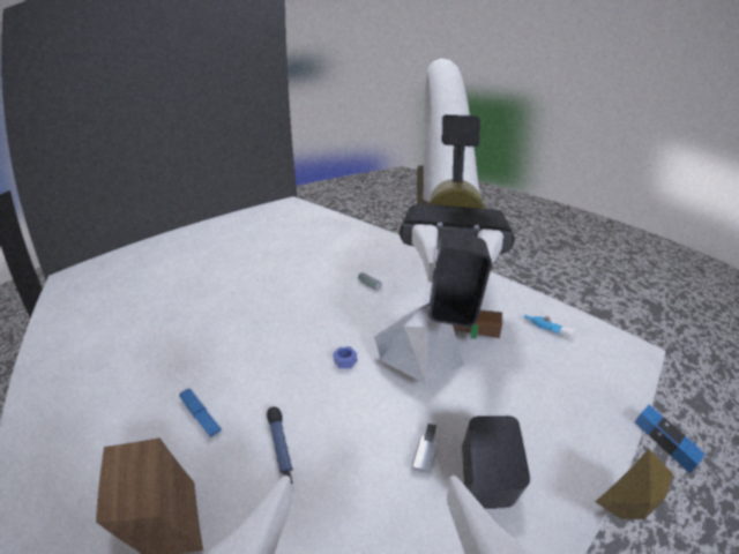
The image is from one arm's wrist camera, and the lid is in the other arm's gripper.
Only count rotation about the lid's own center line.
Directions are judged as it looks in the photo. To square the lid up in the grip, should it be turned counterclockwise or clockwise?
counterclockwise

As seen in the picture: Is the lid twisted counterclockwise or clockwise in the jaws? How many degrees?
clockwise, 5°

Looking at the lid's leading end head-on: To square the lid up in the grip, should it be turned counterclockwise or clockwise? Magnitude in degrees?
counterclockwise, 5°
